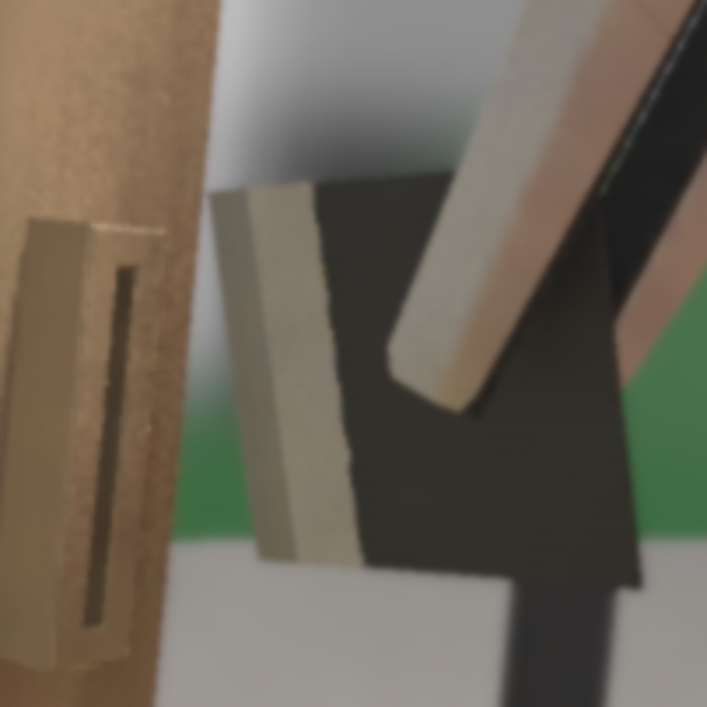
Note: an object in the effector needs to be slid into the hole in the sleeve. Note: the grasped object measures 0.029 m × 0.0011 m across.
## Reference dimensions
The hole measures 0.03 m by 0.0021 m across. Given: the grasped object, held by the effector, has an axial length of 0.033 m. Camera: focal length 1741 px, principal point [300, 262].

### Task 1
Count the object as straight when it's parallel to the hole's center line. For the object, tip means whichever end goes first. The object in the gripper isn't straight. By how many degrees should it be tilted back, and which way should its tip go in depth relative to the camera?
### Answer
3.6°, tip away from the camera

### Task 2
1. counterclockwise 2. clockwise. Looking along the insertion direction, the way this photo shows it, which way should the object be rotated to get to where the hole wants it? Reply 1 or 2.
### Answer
2

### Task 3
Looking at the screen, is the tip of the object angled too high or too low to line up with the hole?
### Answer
Too low

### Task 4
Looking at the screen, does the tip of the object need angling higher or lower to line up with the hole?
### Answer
Higher

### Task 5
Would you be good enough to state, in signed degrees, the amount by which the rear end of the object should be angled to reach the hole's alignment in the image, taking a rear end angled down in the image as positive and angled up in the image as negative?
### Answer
+7.6°

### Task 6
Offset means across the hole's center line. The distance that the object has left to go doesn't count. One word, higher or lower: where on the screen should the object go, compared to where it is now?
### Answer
lower

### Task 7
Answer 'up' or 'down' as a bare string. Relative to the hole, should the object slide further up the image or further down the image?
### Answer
down

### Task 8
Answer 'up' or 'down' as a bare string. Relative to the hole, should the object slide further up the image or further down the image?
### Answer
down

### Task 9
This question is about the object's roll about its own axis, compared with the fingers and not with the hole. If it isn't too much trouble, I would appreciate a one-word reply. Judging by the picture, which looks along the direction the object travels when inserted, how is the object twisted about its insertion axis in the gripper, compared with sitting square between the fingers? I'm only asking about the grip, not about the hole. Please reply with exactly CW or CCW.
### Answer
CCW

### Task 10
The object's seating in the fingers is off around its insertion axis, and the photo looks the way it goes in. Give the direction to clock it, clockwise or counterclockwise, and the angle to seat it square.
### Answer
clockwise, 25.5°

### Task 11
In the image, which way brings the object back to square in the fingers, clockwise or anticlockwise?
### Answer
clockwise
